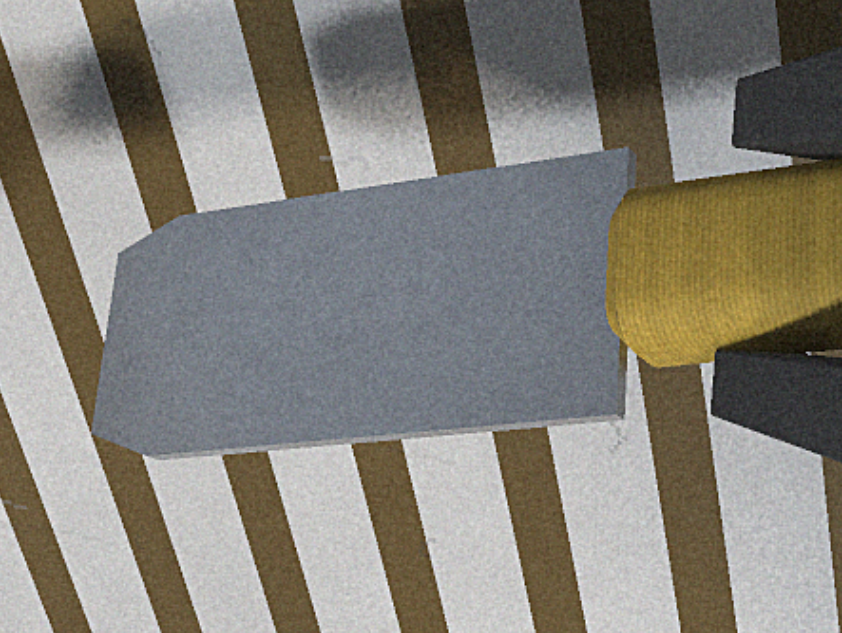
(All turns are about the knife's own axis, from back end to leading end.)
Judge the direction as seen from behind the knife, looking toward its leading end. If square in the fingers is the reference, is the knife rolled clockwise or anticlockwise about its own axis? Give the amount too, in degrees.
Clockwise, 18°
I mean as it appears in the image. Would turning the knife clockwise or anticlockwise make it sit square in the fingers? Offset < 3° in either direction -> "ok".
Anticlockwise
